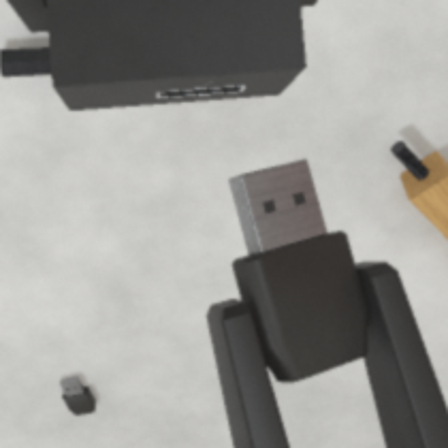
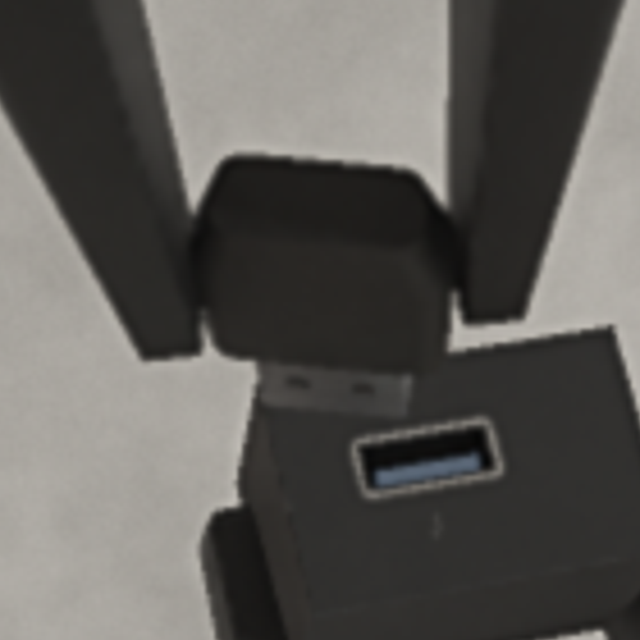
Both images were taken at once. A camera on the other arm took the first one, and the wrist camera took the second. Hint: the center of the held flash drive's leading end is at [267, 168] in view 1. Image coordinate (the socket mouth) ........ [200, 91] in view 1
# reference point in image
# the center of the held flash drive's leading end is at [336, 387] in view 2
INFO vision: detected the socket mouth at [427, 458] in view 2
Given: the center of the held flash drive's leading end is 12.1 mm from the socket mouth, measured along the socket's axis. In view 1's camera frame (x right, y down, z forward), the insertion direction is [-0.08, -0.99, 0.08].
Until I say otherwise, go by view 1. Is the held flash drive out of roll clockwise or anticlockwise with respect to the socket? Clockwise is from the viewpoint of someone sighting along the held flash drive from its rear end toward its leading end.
Clockwise

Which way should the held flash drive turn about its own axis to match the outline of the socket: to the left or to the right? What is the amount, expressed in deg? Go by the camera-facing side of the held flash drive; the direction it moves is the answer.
Left, 20.3°

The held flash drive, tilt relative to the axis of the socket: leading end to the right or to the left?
Left

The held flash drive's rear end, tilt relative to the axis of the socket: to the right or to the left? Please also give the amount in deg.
Right, 10.2°

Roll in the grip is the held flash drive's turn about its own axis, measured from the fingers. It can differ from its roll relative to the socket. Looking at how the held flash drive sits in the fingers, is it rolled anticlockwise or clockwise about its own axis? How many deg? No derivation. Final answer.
Clockwise, 12.6°

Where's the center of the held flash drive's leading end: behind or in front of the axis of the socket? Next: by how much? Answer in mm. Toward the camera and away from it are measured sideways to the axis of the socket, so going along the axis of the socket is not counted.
Behind, 3.8 mm

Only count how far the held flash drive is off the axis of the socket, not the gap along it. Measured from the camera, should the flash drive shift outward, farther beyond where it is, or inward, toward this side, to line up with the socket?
Inward
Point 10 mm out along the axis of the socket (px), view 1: [206, 157]
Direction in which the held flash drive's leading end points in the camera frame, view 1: [-0.25, -0.96, 0.08]
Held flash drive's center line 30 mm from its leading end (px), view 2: [318, 208]
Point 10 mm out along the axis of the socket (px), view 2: [448, 410]
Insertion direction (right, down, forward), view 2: [-0.12, 0.24, 0.96]
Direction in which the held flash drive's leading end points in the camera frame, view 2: [0.05, 0.20, 0.98]
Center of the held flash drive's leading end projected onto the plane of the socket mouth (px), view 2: [319, 446]
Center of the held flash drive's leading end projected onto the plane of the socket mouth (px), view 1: [260, 90]

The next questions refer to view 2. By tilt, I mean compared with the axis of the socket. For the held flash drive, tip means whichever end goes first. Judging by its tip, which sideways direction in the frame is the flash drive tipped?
Right

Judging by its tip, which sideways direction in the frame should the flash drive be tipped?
Left
